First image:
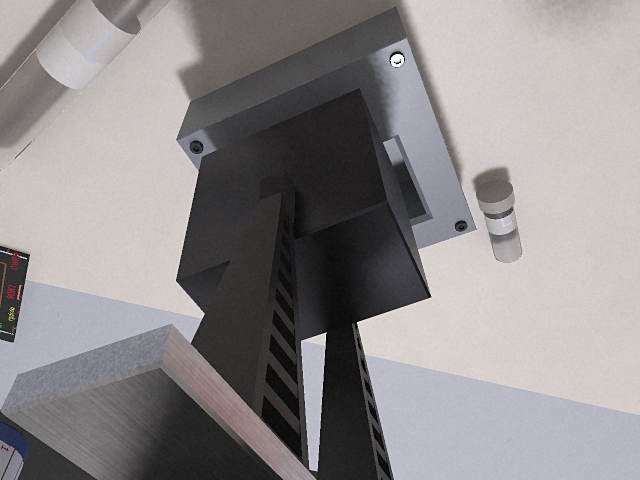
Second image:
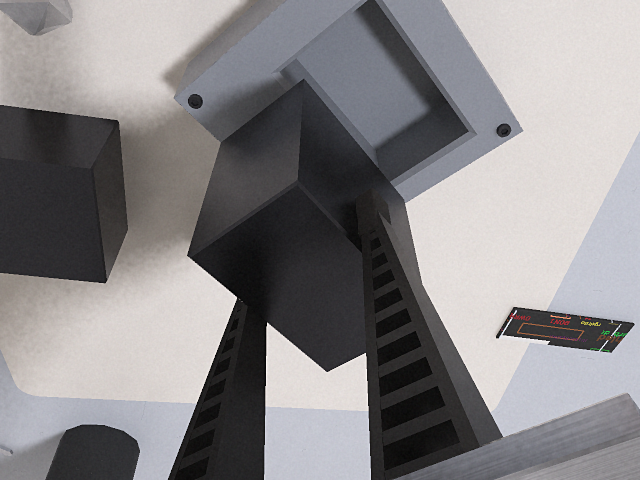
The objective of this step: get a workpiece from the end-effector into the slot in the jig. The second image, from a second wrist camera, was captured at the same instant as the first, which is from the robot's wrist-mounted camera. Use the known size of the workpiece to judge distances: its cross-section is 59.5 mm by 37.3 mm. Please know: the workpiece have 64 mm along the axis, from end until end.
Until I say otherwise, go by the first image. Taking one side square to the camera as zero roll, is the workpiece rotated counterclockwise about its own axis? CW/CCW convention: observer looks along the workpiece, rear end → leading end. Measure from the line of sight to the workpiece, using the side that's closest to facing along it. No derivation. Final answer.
Yes
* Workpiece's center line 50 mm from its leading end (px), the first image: [305, 257]
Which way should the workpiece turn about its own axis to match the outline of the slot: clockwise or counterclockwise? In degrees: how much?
Counterclockwise, 0.8°
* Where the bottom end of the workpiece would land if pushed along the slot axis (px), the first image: [301, 150]
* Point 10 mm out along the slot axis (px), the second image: [380, 118]
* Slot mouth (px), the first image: [339, 207]
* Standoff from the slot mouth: 10 mm
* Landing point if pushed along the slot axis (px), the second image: [315, 156]
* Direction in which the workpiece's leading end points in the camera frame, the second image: [0.00, -0.61, 0.79]
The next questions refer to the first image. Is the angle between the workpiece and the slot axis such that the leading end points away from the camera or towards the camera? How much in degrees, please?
0.0°
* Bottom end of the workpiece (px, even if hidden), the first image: [301, 164]
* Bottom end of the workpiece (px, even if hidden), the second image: [315, 170]
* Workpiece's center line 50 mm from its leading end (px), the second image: [314, 258]
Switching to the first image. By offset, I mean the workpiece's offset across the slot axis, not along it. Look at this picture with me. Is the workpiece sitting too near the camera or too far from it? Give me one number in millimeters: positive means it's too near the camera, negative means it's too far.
+27 mm
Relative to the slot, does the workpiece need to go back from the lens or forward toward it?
Back from the lens, 27 mm.
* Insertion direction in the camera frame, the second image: [-0.01, -0.64, 0.77]
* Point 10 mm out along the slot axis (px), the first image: [340, 222]
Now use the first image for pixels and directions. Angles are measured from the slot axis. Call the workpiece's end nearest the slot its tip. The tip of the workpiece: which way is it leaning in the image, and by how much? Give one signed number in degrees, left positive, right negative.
2.4°
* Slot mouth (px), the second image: [378, 105]
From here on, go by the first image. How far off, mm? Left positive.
14 mm
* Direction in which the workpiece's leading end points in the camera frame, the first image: [-0.05, -0.64, 0.77]
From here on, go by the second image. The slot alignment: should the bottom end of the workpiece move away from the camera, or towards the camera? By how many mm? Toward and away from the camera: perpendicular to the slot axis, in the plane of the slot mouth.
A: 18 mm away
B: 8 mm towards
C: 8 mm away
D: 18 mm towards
D
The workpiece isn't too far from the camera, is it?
Yes, it is.
